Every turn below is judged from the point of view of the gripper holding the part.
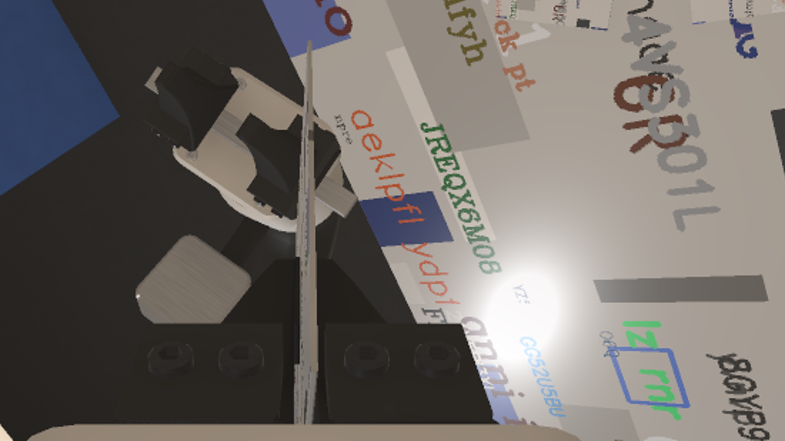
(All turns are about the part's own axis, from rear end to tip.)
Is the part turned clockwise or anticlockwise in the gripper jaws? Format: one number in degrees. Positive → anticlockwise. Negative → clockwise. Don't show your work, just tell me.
-3
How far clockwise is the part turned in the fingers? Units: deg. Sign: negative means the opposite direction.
3
